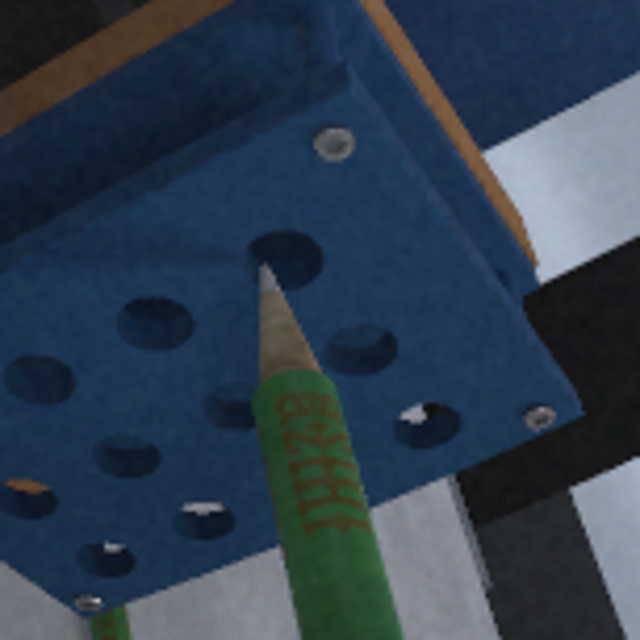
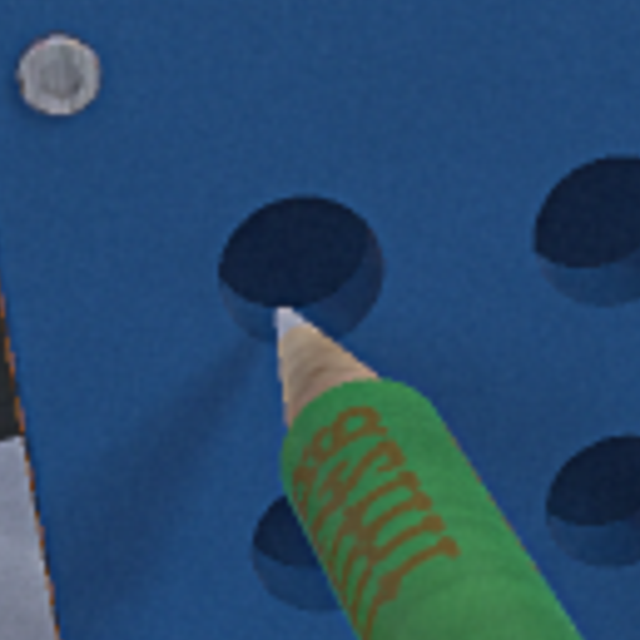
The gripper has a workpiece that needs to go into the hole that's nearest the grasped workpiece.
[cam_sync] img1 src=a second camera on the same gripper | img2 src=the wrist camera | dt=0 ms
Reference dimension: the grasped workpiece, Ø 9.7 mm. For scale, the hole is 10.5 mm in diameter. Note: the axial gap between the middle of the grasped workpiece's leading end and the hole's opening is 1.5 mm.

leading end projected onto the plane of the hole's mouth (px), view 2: (279, 303)

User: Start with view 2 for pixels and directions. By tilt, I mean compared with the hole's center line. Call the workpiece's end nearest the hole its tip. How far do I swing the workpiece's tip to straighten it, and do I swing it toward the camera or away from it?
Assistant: 3°, toward the camera

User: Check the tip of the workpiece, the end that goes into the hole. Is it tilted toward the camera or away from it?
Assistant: Away from it
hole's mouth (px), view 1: (283, 261)
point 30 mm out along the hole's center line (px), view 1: (299, 439)
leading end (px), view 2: (283, 313)
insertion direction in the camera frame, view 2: [-0.23, -0.56, 0.79]
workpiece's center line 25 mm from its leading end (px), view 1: (298, 415)
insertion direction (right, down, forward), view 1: [-0.13, -0.55, 0.83]
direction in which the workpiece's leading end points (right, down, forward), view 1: [-0.22, -0.56, 0.80]
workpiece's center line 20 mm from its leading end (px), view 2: (355, 441)
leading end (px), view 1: (265, 267)
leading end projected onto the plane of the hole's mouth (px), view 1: (264, 259)

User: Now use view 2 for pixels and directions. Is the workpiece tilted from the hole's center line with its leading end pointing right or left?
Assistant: left

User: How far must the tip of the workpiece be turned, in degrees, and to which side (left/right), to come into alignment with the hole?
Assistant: 5 degrees, right

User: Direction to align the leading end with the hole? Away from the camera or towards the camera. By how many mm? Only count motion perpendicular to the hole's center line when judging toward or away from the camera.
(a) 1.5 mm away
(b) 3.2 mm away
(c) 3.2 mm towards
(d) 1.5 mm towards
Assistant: d

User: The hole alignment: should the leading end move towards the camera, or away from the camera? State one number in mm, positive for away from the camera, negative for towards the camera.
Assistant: -1.5
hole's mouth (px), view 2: (301, 273)
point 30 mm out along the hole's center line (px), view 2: (384, 512)
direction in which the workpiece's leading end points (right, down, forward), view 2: [-0.30, -0.49, 0.82]
